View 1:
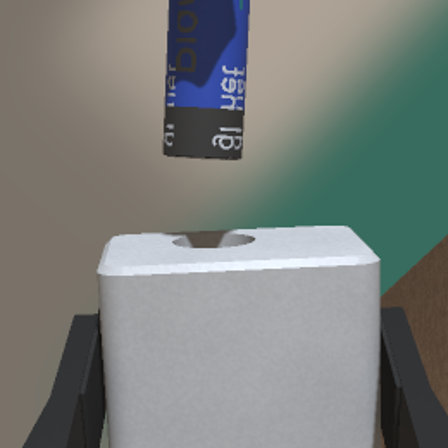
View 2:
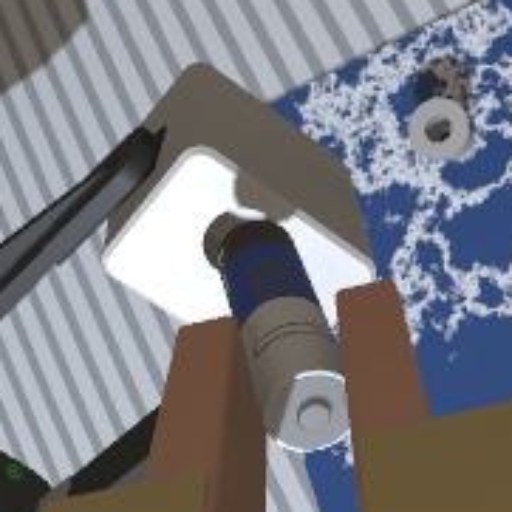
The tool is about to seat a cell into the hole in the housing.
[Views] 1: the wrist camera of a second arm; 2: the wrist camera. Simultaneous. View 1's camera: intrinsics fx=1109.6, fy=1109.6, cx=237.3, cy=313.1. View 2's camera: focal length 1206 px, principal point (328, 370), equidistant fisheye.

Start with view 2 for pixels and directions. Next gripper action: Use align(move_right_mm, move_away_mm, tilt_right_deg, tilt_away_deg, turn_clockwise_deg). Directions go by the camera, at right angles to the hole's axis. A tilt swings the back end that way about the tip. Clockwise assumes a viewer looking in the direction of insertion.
align(-2.5, 4.6, -7, 0, 0)
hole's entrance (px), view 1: (213, 240)
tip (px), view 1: (202, 158)
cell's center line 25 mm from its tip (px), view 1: (208, 15)
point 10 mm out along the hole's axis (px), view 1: (211, 184)
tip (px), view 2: (255, 255)
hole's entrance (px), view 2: (241, 243)
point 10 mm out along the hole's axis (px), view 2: (243, 268)
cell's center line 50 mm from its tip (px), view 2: (312, 413)
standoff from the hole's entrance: 14.2 mm
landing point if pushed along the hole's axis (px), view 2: (252, 220)
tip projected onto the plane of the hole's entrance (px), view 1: (205, 236)

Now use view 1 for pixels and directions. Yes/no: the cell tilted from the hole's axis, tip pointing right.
no

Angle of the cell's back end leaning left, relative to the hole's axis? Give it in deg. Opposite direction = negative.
-5
